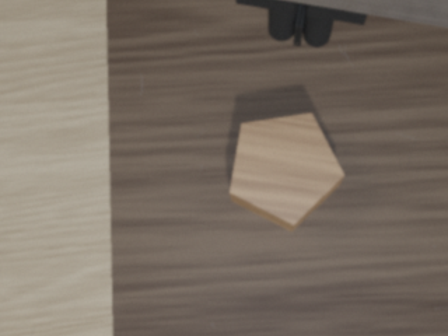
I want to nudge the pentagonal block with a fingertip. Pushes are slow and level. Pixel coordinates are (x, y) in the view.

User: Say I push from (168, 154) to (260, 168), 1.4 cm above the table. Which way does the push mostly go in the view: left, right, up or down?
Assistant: right

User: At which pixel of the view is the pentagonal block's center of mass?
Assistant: (283, 170)

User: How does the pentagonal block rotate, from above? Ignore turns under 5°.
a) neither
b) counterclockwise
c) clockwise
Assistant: a
